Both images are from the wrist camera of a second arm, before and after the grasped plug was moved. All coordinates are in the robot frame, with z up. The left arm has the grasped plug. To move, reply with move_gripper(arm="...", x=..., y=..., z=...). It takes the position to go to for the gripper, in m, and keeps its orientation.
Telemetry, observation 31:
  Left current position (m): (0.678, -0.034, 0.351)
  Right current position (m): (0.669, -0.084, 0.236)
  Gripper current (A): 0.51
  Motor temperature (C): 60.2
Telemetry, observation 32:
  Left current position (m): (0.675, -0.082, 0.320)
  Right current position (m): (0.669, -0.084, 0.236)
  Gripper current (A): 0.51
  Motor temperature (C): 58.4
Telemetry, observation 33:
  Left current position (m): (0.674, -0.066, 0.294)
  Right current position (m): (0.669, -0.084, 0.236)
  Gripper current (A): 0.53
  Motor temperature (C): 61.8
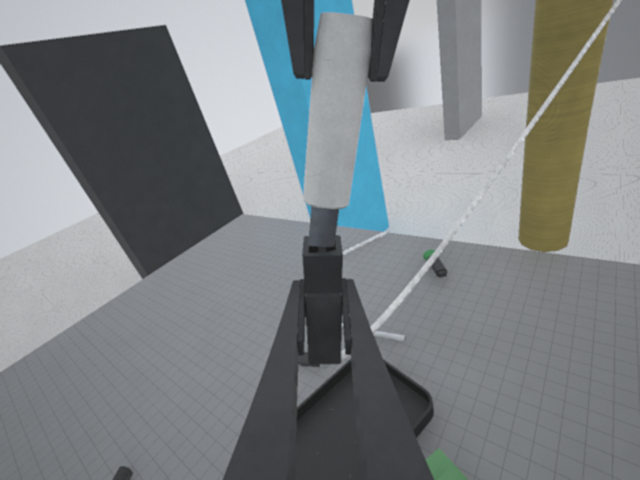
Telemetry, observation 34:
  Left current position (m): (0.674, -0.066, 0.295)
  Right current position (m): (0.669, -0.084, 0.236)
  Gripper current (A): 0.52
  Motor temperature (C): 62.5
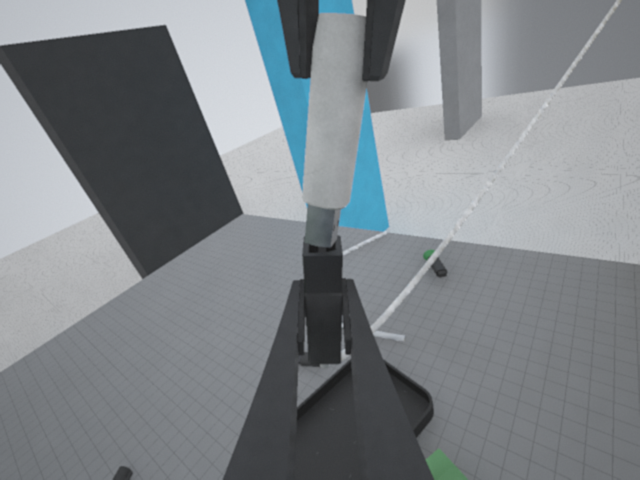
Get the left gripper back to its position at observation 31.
move_gripper(arm="left", x=0.678, y=-0.034, z=0.351)

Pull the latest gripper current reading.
0.52 A

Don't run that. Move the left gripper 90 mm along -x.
move_gripper(arm="left", x=0.584, y=-0.066, z=0.295)
